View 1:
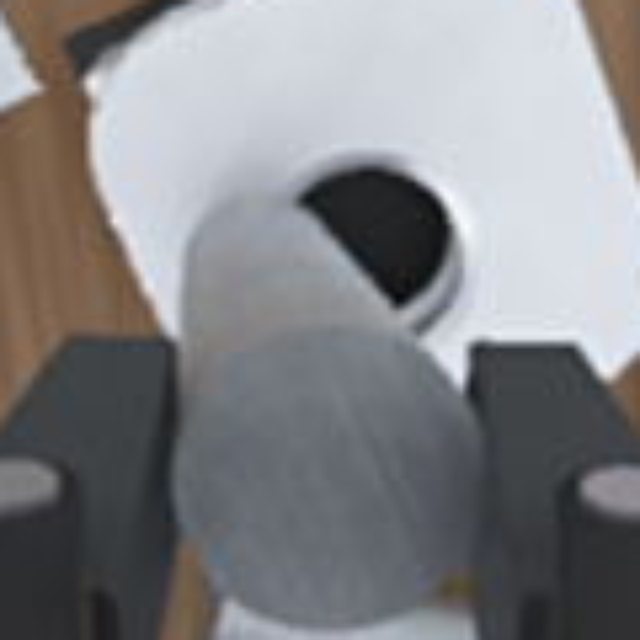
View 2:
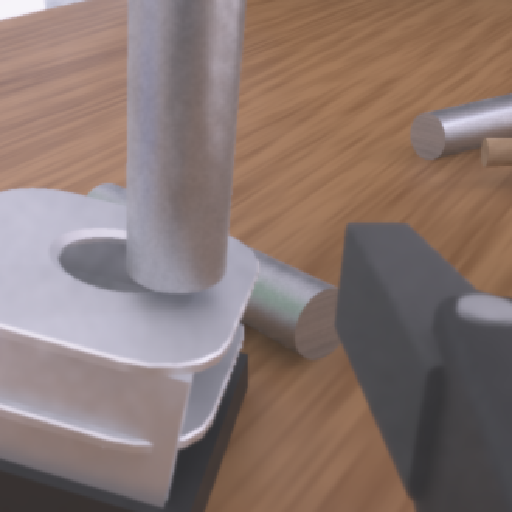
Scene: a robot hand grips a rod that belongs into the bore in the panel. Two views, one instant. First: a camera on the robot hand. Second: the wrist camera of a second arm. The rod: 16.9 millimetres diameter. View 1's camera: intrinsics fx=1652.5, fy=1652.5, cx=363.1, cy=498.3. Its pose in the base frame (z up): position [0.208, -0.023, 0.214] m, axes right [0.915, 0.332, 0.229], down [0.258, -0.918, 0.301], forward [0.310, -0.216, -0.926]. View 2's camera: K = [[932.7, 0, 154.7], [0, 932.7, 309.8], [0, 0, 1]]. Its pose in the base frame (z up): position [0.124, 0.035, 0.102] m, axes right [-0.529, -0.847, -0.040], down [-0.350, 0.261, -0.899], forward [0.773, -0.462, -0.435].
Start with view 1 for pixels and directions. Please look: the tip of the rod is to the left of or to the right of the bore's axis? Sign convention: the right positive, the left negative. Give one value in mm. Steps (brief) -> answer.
Tip at (259, 273), bore at (368, 264)
Gap along the axis ≈ 3.5 mm
Pushed straight in, it lands at (259, 264)
Its miss has a component of 109.0 px to the left
Scale that way ≈ 9.09 px/mm
Offset = 109.0 / 9.09 = 12.0 mm
Answer: -12.0

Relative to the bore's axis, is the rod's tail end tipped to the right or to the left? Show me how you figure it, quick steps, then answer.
Tip at (259, 273)
50 mm back along its center line: (285, 347)
If it were straight, that would be at (250, 433)
The difference has a component of 36.9 px to the right
At about 12.62 px/mm, that's 36.9 / 12.62 = 2.9 mm
Its tail end leans asin(2.9 / 50) = 3° that way, so its tip points to the left
Answer: right

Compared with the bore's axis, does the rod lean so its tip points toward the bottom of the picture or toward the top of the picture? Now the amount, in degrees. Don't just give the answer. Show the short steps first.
Tip at (259, 273)
50 mm back along its center line: (285, 347)
If it were straight, that would be at (250, 433)
The difference has a component of 82.8 px toward the top of the picture
At about 11.96 px/mm, that's 82.8 / 11.96 = 6.9 mm
Its tail end leans asin(6.9 / 50) = 8° that way, so its tip points toward the bottom of the picture
Answer: 8° down

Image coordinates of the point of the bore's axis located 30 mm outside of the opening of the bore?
(383, 345)

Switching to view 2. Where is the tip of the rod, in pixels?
(175, 266)

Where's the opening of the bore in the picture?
(119, 258)

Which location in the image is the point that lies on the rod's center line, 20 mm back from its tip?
(180, 157)

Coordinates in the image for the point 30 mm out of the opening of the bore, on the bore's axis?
(144, 92)

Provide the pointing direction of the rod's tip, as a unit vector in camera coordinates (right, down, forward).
[-0.02, 0.84, 0.55]

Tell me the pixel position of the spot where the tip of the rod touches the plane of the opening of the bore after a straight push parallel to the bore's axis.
(172, 285)
